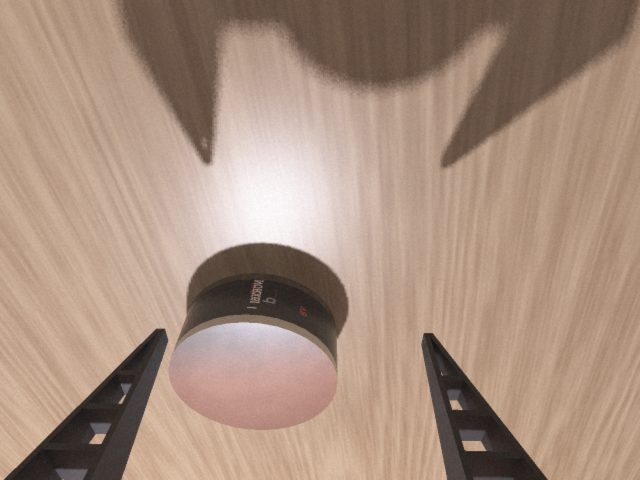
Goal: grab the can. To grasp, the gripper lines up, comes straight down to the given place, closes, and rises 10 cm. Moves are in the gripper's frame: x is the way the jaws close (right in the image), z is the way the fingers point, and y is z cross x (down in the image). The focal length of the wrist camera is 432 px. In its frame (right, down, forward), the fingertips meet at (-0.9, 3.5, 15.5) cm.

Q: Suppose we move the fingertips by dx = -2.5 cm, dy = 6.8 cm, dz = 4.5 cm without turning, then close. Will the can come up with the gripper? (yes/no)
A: yes

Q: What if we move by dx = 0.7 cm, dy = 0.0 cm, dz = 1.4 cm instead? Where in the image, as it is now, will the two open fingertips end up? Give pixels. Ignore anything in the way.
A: (195, 307) and (433, 311)

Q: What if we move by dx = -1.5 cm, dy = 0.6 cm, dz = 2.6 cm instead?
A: (151, 297) and (372, 301)

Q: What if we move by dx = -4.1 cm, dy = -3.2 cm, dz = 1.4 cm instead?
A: (42, 238) and (308, 242)
